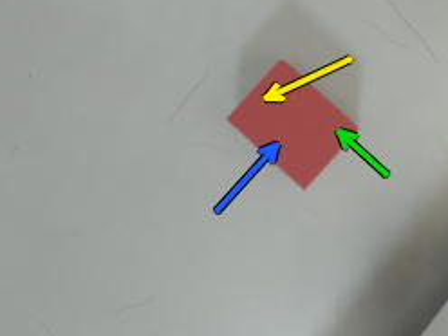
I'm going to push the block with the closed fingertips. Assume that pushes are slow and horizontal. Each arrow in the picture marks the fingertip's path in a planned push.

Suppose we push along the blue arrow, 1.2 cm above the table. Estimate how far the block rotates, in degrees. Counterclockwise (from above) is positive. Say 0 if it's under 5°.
0
